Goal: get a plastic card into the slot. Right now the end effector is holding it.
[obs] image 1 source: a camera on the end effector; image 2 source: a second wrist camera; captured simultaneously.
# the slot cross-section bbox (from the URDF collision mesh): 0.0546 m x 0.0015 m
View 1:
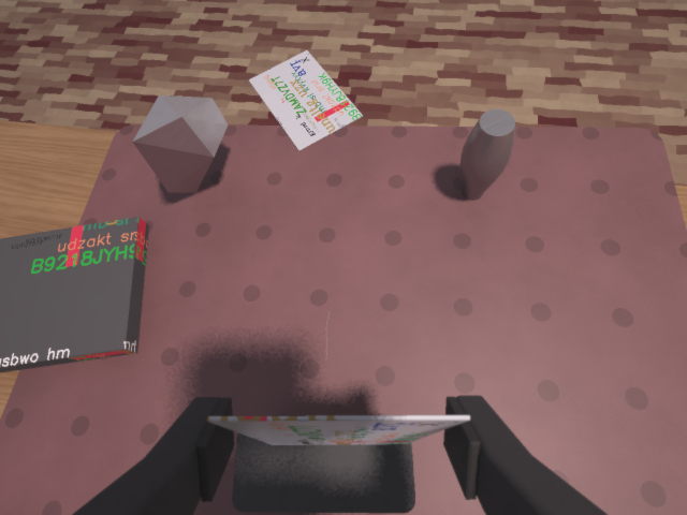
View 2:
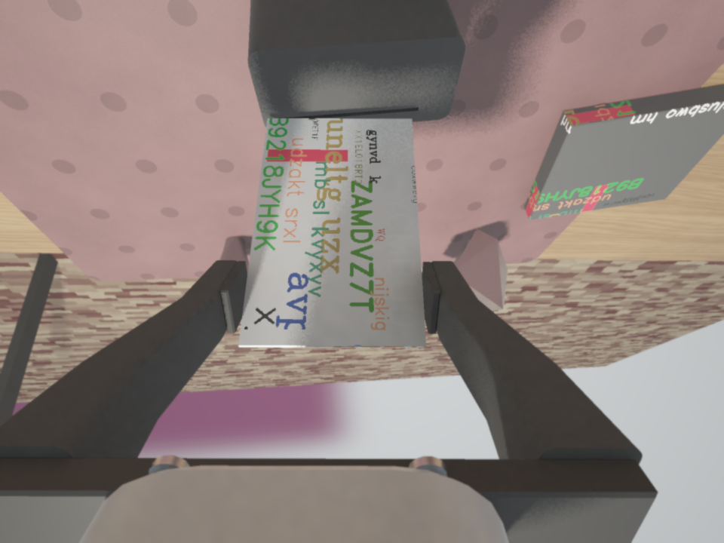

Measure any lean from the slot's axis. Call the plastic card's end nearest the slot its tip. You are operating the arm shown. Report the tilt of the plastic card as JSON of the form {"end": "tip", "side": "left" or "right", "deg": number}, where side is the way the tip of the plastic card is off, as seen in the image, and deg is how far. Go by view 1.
{"end": "tip", "side": "left", "deg": 6.3}
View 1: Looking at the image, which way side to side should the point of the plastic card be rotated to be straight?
Right
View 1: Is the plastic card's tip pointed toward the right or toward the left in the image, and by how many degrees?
Toward the left, 6.3°
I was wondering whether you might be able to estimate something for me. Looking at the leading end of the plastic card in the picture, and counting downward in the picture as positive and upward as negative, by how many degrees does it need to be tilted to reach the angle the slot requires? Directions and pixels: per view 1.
-5.3°
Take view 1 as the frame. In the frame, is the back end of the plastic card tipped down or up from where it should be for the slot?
up
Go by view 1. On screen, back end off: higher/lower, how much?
Higher, 5.3°
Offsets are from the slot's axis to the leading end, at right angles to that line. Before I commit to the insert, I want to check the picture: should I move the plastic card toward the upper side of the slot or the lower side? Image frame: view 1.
Move it toward the upper side in the picture.
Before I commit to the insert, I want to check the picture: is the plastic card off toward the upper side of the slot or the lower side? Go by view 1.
It's off toward the lower side in the picture.
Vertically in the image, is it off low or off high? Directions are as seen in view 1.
Low
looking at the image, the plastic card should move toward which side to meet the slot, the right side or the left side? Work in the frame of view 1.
the left side
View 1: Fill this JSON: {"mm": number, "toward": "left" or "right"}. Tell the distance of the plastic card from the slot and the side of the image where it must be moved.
{"mm": 4, "toward": "left"}
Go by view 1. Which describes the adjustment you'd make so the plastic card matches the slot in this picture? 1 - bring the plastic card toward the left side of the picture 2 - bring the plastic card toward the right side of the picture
1
